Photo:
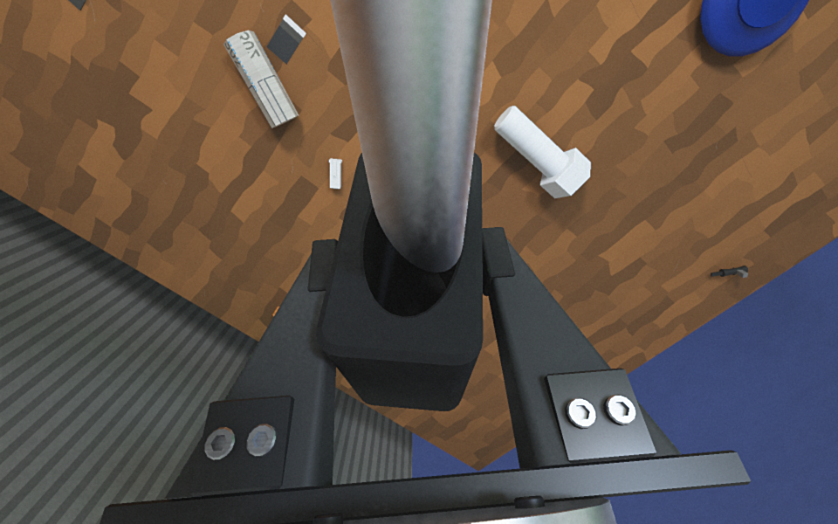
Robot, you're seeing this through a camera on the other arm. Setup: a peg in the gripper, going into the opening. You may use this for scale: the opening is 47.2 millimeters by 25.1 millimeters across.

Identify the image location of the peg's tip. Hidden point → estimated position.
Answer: (414, 206)
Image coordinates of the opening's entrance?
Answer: (412, 231)
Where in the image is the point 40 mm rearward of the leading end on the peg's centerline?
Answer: (403, 32)
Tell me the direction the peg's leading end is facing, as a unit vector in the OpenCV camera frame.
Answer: [0.03, 0.54, 0.84]
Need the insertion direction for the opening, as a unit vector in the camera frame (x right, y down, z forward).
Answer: [0.02, 0.52, 0.85]
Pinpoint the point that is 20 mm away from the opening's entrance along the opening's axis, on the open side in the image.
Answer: (409, 174)
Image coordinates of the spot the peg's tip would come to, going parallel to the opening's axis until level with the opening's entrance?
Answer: (415, 222)
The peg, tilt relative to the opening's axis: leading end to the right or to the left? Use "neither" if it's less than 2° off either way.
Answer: neither
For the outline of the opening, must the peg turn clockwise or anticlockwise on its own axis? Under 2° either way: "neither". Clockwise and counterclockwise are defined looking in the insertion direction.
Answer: clockwise
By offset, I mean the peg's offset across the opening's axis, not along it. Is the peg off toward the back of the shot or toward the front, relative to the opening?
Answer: Toward the back
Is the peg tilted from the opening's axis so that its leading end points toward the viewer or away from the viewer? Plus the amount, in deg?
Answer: toward, 1°
